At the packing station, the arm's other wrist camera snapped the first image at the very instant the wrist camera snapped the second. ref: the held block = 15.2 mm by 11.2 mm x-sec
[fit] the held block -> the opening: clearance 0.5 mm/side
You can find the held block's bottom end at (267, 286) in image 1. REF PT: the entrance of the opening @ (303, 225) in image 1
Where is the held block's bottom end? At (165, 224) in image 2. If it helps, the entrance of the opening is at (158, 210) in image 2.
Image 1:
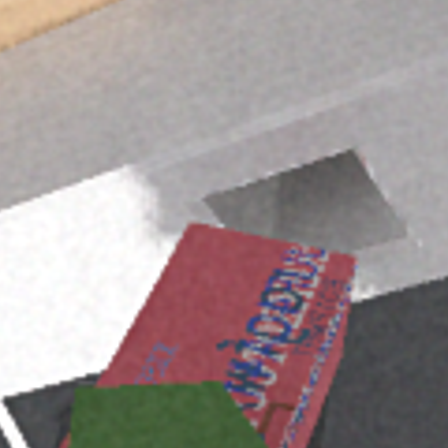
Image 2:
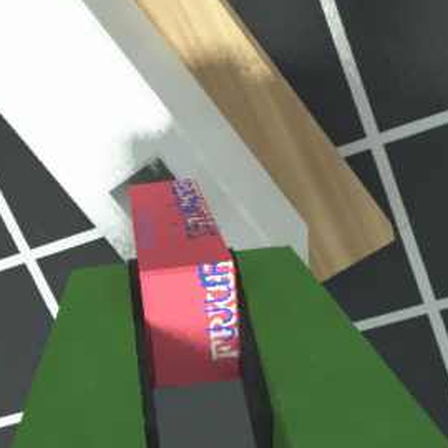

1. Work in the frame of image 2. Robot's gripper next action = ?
Tilt the held block's back end 8° left and 12° away from the camera, pivoting on its tip. Twist it 32° counterclockwise, as seen from its back end. Move the held block 1.9 mm left and 3.0 mm away from the camera. Then guide it straight in.
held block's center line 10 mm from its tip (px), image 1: (237, 349)
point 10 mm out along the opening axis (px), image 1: (289, 301)
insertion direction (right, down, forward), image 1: [0.22, -0.78, 0.59]
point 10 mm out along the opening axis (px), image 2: (151, 233)
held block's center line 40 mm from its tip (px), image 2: (187, 307)
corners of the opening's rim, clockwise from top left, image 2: (106, 194), (157, 158), (211, 226), (160, 259)
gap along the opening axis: 11.1 mm
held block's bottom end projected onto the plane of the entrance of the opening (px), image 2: (173, 199)
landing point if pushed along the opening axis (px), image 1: (284, 201)
